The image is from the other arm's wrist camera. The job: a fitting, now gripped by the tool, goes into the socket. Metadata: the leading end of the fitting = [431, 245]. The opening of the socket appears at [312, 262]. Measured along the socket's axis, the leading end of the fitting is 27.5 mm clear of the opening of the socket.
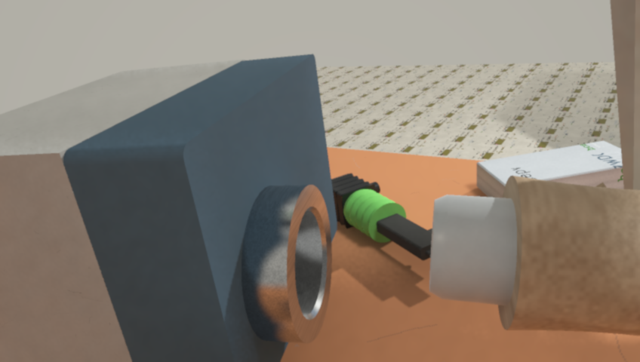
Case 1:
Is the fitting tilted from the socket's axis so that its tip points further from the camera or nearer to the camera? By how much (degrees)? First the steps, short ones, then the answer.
If it were straight, the fitting would be seen about 87° from end-on
It's seen about 91° from end-on
Its back end leans 91 - 87 = 4° further from the camera, so its tip points nearer to the camera
So: 4° nearer

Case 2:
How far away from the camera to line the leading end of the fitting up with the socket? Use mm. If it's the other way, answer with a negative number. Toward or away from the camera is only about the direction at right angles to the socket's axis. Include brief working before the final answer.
Tip at [431, 245], socket at [312, 262]
Gap along the axis ≈ 27.5 mm
Pushed straight in, it lands at [318, 244]
Its miss has a component of 6.0 px further from the camera
Scale that way ≈ 1.15 px/mm
Offset = 6.0 / 1.15 = 5.2 mm
So: -5.2

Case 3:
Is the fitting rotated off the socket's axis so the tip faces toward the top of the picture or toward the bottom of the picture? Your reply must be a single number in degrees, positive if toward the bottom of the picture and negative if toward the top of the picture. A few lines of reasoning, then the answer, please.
Tip at [431, 245]
30 mm back along its center line: [570, 256]
If it were straight, that would be at [572, 246]
The difference has a component of 9.5 px toward the bottom of the picture
At about 4.6 px/mm, that's 9.5 / 4.6 = 2.1 mm
Its back end leans asin(2.1 / 30) = 4° that way, so its tip points toward the top of the picture
So: -4

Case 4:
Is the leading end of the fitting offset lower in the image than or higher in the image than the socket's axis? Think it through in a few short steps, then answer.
Tip at [431, 245], socket at [312, 262]
Gap along the axis ≈ 27.5 mm
Pushed straight in, it lands at [318, 244]
Its miss has a component of 18.1 px toward the top of the picture
Scale that way ≈ 4.15 px/mm
Offset = 18.1 / 4.15 = 4.4 mm
So: Higher

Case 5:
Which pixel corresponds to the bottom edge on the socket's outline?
[311, 314]

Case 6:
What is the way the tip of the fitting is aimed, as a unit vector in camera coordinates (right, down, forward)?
[-0.98, -0.06, 0.21]
